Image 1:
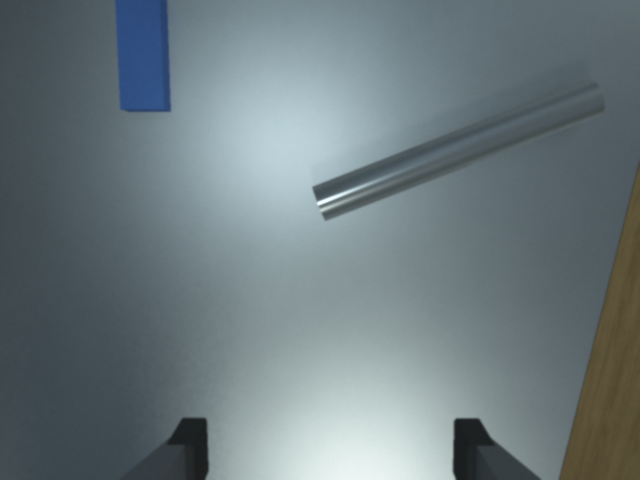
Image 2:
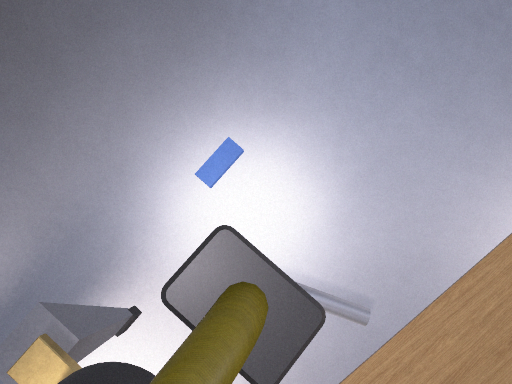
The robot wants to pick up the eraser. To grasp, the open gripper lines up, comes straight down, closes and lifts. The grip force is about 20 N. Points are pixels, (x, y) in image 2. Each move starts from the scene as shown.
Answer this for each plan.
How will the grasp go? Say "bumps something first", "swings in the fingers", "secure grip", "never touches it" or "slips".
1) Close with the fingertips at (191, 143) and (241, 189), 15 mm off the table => never touches it
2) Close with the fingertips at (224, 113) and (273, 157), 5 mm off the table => never touches it
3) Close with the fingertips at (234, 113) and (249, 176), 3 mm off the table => slips
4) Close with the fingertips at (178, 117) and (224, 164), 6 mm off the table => bumps something first
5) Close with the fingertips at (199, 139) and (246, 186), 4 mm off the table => secure grip
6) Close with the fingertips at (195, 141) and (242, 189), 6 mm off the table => secure grip
